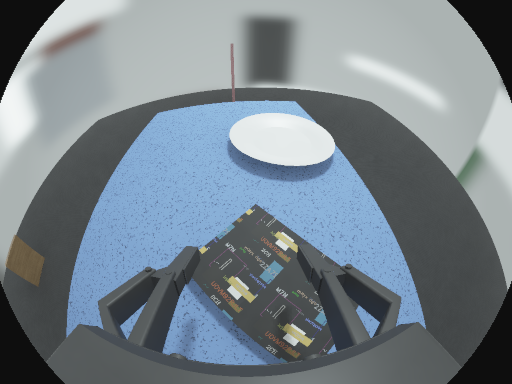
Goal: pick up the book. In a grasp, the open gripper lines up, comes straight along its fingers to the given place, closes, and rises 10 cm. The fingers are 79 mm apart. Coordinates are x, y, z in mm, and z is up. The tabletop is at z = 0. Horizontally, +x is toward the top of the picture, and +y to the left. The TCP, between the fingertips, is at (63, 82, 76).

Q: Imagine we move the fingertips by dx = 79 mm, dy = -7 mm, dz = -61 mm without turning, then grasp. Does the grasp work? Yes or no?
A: No

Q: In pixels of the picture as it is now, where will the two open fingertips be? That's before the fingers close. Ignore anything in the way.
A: (226, 215) and (284, 214)
